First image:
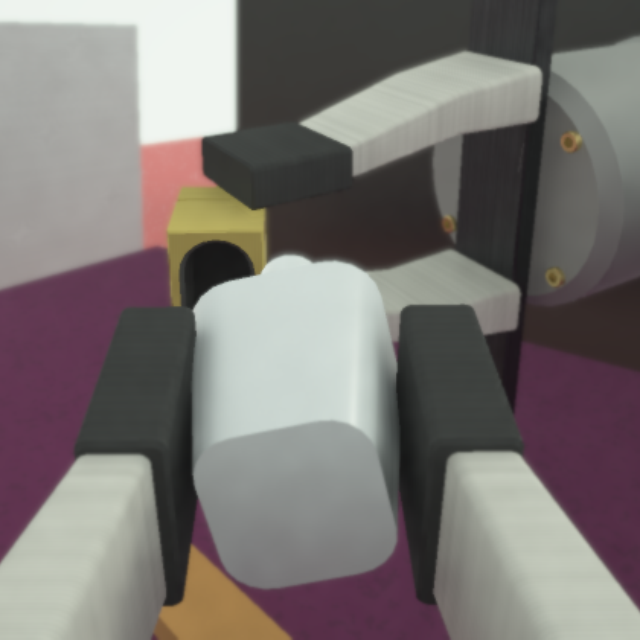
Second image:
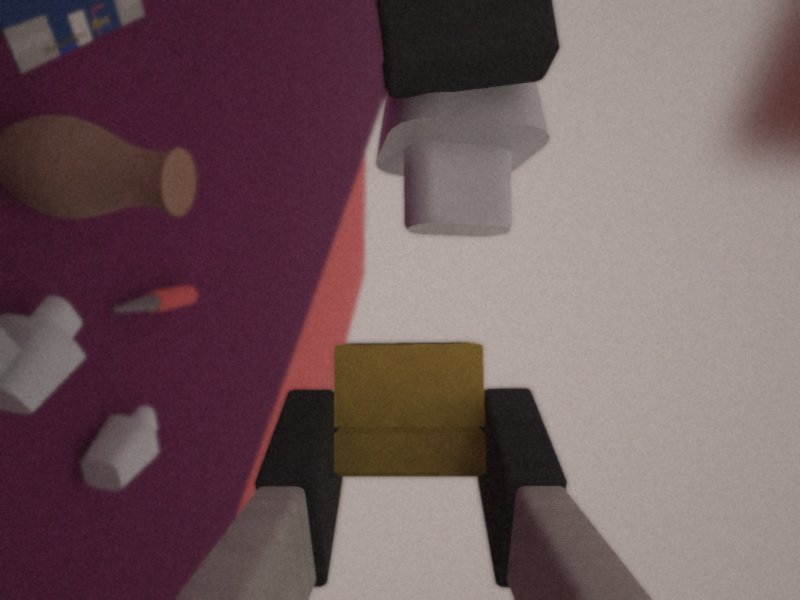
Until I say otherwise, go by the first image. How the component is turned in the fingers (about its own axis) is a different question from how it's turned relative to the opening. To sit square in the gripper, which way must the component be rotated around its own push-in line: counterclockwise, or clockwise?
It must be rotated clockwise, by 13 degrees.

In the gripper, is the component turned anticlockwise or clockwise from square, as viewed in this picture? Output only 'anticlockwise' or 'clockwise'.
anticlockwise

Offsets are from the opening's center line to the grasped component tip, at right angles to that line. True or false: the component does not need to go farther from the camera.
False

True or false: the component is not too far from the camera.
True

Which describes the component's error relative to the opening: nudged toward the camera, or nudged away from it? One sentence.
It's nudged toward the camera.

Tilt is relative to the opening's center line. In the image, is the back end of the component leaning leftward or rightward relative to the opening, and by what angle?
Leftward, 2°

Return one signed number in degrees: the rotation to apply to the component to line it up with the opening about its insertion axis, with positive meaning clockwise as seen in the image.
13

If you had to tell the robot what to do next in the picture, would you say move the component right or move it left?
I'd say move it left.

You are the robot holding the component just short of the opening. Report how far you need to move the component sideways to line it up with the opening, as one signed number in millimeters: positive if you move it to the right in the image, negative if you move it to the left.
-13 mm
